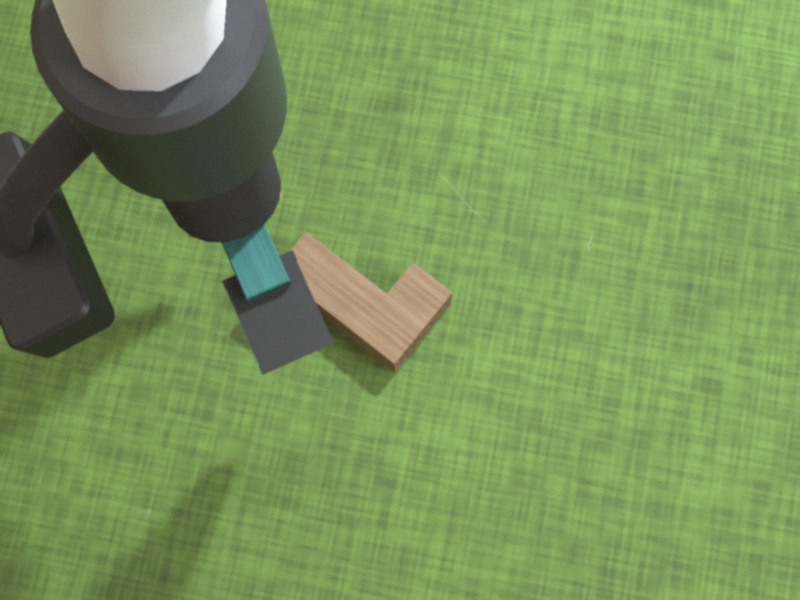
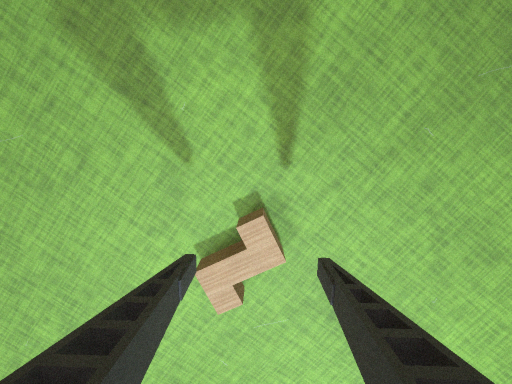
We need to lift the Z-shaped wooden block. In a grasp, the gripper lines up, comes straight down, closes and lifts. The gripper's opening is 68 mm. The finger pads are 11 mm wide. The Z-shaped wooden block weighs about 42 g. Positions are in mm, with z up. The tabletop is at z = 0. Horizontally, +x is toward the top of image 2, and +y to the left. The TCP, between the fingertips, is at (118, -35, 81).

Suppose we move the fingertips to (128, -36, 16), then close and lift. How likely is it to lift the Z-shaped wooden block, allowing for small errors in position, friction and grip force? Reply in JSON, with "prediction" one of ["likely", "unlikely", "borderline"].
{"prediction": "unlikely"}

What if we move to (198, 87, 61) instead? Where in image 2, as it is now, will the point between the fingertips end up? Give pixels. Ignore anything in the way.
(50, 121)

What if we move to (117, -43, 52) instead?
(268, 244)

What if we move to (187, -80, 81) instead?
(345, 139)
